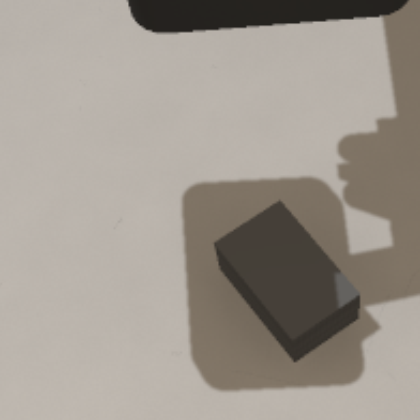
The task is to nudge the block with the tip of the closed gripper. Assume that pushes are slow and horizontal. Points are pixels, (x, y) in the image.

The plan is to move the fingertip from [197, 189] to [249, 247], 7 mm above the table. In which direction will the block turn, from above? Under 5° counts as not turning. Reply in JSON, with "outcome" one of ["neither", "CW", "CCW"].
{"outcome": "neither"}
